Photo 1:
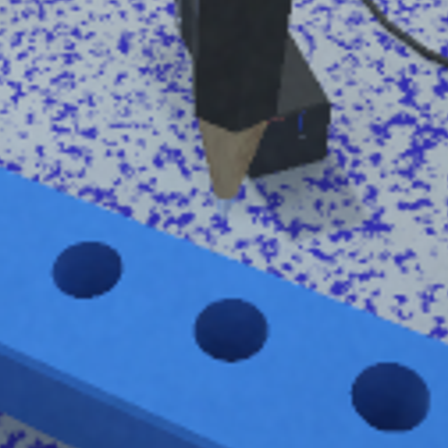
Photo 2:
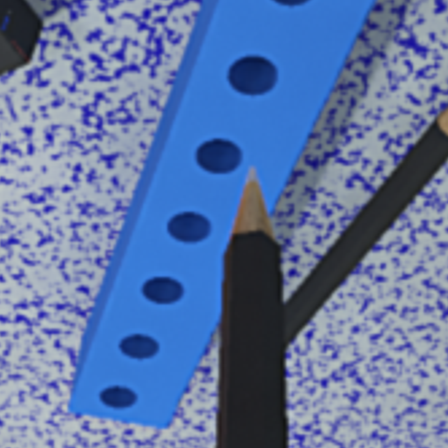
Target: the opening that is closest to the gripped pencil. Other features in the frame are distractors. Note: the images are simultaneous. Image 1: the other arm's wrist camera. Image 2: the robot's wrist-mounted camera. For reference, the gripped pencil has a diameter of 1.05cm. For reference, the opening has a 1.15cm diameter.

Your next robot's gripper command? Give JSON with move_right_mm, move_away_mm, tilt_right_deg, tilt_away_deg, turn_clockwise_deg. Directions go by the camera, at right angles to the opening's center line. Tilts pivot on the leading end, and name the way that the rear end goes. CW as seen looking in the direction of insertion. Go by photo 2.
{"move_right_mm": -0.1, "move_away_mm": -0.9, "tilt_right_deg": 0, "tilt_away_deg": 4, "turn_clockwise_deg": 0}

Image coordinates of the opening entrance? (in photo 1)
(231, 329)

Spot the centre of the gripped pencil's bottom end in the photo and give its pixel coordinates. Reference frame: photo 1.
(223, 216)

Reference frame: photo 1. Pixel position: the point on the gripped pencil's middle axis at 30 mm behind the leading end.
(238, 39)

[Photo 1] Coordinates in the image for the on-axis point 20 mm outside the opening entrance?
(230, 251)

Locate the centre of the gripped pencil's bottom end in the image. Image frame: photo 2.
(252, 168)

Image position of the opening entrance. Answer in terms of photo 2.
(252, 75)

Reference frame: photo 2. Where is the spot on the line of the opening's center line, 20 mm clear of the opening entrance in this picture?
(252, 138)

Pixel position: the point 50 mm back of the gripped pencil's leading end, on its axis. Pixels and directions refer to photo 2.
(251, 400)

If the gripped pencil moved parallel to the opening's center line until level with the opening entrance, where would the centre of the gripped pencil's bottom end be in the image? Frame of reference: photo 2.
(253, 79)

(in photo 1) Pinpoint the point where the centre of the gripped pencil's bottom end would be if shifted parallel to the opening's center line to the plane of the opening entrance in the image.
(225, 329)
